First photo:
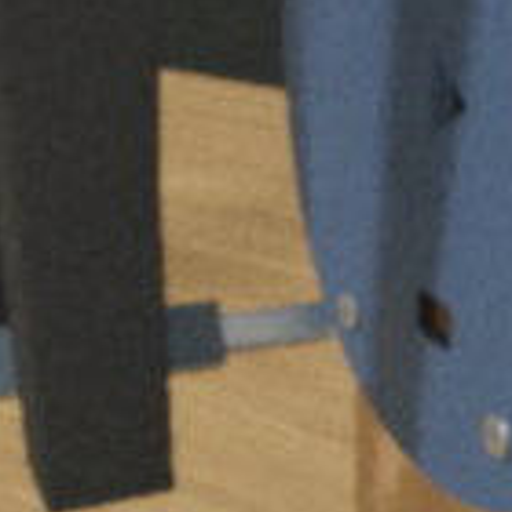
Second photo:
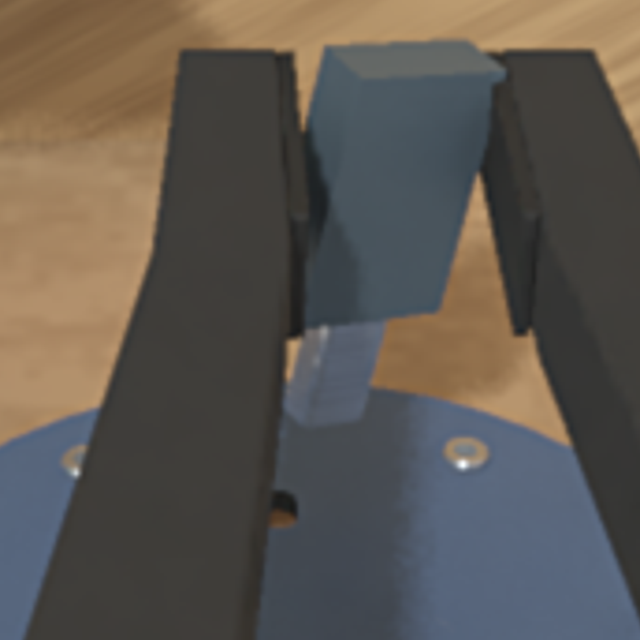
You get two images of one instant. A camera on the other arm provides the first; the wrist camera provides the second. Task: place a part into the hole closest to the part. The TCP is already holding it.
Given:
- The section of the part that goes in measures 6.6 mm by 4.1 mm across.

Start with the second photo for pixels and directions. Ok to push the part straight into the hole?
Not yet. Swing the part's tail end 11 deg to the left and 5 deg nearer to the camera, pivoting on its tip. Turn it 28 deg clockwise, as seen from its tail end. Move the part 5.6 mm to the left and 1.3 mm nearer to the camera. Then guide it straight in.
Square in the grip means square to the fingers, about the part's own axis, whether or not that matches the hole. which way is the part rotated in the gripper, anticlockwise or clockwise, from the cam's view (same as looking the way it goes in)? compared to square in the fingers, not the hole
anticlockwise
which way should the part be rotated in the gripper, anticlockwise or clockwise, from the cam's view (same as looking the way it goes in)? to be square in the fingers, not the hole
clockwise
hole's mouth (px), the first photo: (434, 319)
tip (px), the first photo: (325, 321)
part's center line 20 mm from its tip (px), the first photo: (125, 349)
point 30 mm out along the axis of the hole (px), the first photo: (140, 366)
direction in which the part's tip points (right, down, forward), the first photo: [0.97, -0.15, 0.21]
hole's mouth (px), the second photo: (254, 509)
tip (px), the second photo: (322, 412)
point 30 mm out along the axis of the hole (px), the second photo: (264, 215)
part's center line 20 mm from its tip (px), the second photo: (376, 208)
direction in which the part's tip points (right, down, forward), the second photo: [-0.25, 0.92, 0.29]
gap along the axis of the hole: 9.5 mm
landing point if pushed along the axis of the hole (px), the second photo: (318, 501)
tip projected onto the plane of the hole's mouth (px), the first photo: (408, 309)
